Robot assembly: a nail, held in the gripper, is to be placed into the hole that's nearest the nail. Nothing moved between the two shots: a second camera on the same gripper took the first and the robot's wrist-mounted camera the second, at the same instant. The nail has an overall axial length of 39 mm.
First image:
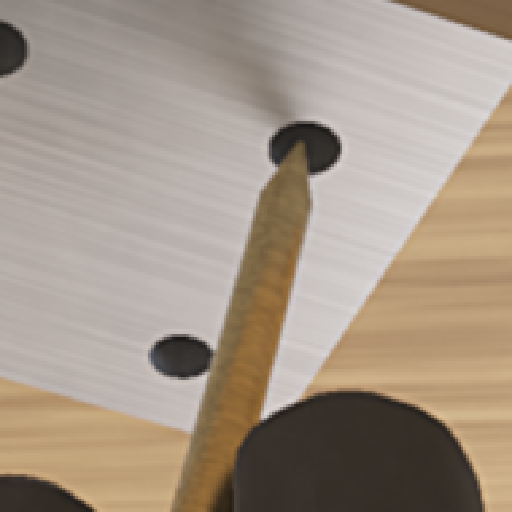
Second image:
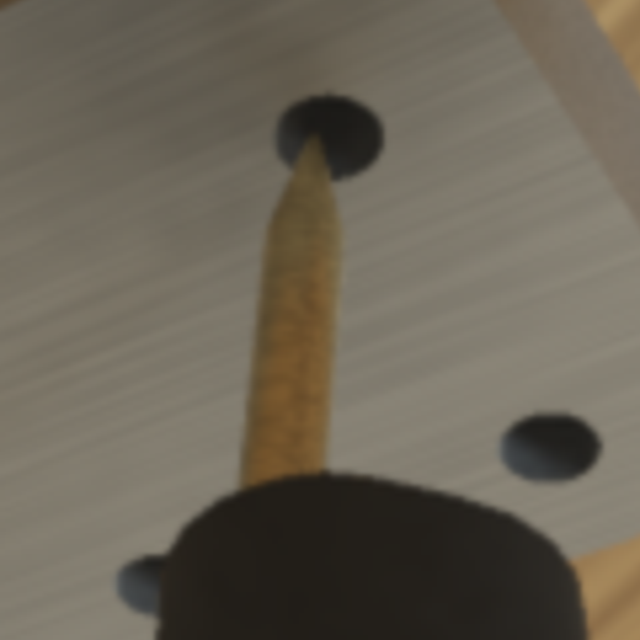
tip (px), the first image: (300, 144)
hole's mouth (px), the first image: (304, 149)
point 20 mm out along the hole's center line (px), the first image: (326, 389)
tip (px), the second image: (314, 139)
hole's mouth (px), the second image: (328, 138)
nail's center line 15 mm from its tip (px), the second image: (285, 443)
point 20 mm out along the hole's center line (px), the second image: (333, 485)
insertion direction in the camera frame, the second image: [0.07, -0.55, 0.83]
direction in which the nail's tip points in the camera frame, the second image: [0.14, -0.73, 0.67]
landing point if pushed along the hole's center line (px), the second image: (314, 135)
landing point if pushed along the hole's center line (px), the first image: (300, 142)
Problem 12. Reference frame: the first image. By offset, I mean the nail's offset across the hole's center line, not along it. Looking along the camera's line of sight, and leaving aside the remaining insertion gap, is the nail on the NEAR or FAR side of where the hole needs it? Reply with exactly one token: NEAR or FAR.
NEAR
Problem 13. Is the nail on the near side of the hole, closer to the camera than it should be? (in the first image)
Yes
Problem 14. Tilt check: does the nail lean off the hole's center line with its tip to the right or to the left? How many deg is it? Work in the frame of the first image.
right, 14.1 deg
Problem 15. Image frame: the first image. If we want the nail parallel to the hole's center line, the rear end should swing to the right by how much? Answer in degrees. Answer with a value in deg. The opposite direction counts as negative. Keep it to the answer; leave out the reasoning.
+14.1
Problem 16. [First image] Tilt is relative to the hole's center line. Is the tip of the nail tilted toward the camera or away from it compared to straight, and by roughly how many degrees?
Toward the camera, 3.8°
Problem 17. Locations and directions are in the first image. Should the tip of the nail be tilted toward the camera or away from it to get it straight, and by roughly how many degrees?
Away from the camera, 3.8°
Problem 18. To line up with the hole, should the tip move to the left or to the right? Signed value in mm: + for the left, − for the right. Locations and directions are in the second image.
-1
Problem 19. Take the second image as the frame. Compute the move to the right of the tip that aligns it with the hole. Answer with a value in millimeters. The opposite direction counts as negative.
+1
